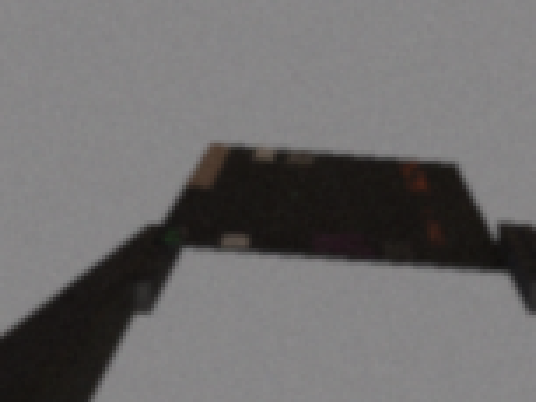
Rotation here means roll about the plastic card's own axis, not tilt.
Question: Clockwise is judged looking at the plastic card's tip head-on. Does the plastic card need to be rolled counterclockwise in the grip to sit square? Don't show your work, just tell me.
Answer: No
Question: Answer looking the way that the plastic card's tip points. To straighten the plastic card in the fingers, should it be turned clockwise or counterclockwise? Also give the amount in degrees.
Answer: Counterclockwise, 5 deg
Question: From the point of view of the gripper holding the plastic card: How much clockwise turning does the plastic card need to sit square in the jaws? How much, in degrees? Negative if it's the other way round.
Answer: -5
